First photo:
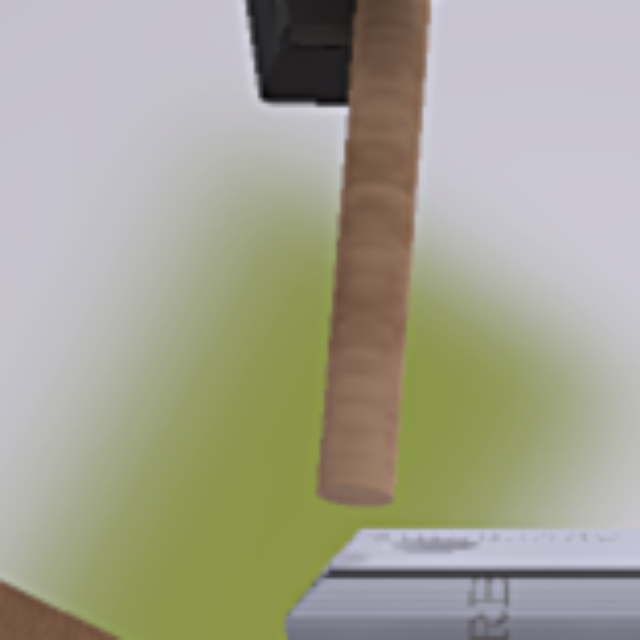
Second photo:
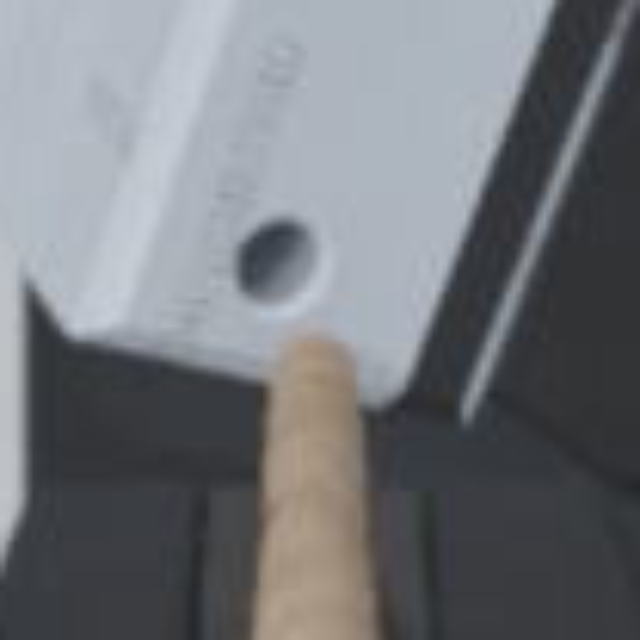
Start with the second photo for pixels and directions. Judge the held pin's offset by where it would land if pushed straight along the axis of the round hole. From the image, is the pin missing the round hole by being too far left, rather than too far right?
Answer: No
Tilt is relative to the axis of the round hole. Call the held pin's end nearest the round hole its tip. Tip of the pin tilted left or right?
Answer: Right
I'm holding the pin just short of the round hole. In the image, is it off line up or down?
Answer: down
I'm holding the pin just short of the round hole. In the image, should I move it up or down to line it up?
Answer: up
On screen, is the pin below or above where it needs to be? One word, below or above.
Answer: below
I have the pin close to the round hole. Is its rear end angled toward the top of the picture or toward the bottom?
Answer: Top
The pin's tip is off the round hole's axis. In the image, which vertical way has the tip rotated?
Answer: Down
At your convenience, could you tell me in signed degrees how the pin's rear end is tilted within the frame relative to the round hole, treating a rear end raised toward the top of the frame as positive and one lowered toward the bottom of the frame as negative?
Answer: +11°
